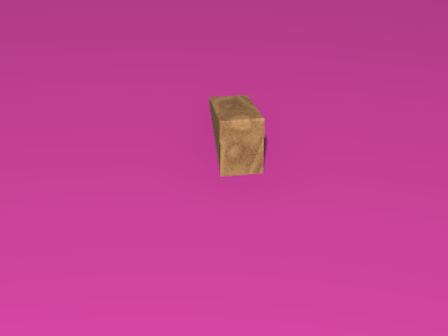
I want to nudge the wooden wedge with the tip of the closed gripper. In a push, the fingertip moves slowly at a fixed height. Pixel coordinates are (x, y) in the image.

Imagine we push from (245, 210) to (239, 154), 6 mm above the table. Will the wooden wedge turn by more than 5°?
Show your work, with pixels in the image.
In the image, it goes mostly up.
The center of mass is at (236, 128). Projected to the push's height, it's at (236, 138).
The push's line passes through the center of mass.
Pushing up, through the center of mass, slides it with almost no turn.
Answer: No.
